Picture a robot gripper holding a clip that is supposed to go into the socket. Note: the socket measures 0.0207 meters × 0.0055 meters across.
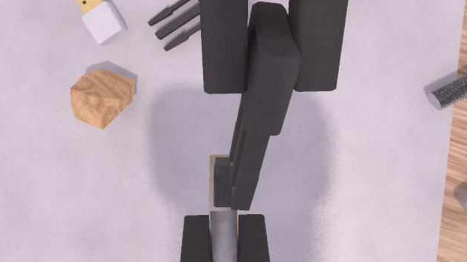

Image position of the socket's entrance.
(223, 180)

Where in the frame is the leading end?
(238, 182)

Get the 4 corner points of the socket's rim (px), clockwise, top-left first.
(213, 157), (231, 157), (233, 207), (213, 207)

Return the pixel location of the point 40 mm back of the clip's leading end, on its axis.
(267, 61)

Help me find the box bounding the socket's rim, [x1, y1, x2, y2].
[213, 157, 233, 207]

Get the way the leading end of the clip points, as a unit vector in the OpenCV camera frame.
[-0.12, 0.78, 0.61]

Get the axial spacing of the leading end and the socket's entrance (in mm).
5.1 mm

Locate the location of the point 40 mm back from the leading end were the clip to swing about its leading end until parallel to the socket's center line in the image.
(238, 50)

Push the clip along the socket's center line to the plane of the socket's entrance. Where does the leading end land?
(238, 196)

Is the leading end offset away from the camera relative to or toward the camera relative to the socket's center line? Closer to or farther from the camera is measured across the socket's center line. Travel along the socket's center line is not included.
Toward

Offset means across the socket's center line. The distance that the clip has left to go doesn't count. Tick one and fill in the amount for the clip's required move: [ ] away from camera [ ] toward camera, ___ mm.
Away from camera, 6.2 mm

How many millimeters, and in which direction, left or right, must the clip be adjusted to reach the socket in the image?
4.3 mm, left

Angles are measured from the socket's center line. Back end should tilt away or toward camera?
away

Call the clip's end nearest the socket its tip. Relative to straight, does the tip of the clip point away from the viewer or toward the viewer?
away
